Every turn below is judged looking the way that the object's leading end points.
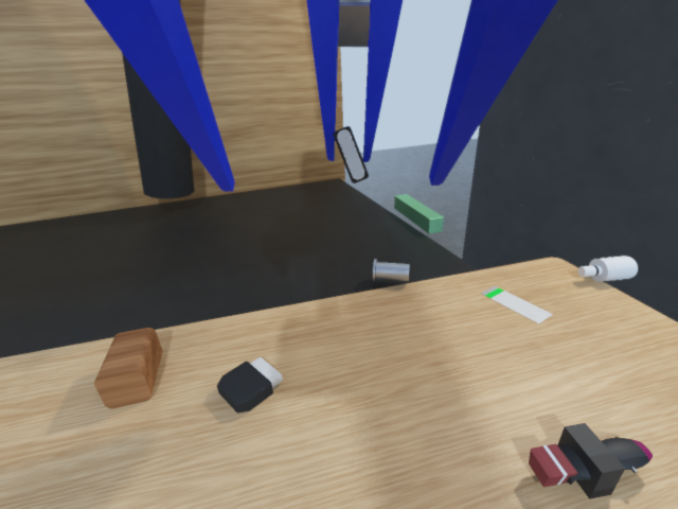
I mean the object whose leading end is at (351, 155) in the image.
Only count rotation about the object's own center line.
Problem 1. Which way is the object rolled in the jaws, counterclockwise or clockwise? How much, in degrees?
clockwise, 24°
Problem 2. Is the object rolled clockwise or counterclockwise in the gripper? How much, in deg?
clockwise, 24°
